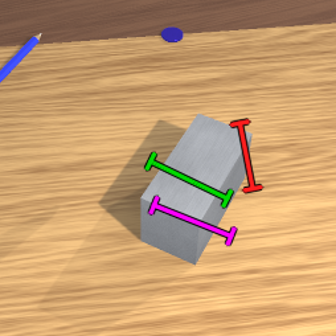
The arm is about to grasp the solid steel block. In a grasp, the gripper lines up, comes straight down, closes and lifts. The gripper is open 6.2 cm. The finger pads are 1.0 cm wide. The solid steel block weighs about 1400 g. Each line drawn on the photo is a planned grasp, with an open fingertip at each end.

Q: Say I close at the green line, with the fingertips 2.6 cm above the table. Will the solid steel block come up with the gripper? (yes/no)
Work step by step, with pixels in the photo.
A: Open fingertips: (150, 161) and (227, 198)
Way in: clear.
The fingers overlap it by 2.2 cm from their tips.
Width at the pads: 4.2 cm
Once gripped, the pads press on it head-on.
Weight: about 1400 g
Center of mass: (196, 186), 0.2 cm horizontally from the middle of where it's gripped
The pads can hold that.
Answer: yes
